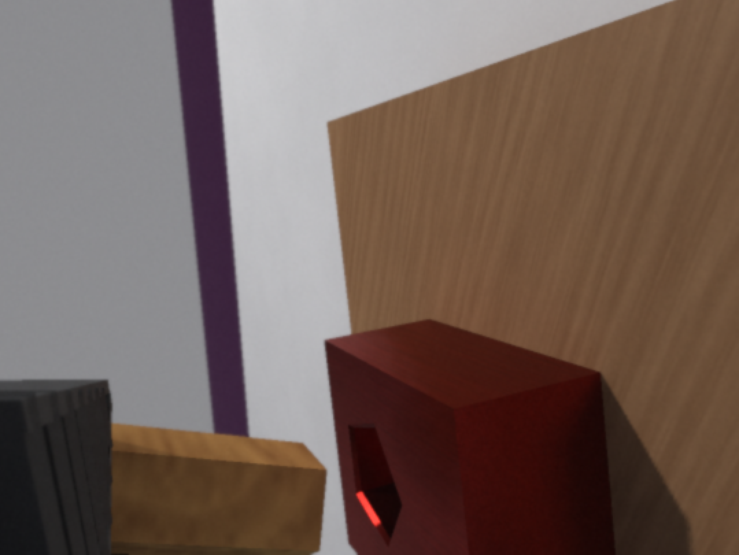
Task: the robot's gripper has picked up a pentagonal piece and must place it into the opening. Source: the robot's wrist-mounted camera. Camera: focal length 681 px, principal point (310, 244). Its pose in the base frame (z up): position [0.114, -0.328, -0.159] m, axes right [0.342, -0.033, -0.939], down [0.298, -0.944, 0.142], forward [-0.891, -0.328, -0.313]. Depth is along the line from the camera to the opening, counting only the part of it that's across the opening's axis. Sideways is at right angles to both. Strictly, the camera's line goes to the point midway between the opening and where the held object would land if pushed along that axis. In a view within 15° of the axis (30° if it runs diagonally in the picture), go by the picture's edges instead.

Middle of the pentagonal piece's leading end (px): (303, 503)
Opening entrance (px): (372, 478)
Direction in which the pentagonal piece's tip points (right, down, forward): [0.92, 0.20, 0.34]
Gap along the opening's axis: 11.0 mm
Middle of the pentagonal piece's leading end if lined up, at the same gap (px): (302, 497)
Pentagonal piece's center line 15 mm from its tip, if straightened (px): (199, 532)
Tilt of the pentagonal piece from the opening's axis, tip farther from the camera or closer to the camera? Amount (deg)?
10 degrees farther
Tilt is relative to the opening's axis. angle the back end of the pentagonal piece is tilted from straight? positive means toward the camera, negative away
+10°
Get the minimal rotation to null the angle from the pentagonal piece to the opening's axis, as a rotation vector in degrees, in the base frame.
[19, 4, 0]
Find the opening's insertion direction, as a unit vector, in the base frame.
[0.00, 0.00, -1.00]
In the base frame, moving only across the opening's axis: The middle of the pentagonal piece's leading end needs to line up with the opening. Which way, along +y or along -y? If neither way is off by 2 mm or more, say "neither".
neither
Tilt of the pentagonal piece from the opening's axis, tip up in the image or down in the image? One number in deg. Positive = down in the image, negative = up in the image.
17
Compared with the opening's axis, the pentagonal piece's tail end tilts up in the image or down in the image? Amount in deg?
17 degrees up
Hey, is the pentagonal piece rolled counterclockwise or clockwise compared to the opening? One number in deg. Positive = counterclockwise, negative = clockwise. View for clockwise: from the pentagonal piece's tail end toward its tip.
-20
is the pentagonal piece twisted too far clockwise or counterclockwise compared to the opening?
clockwise
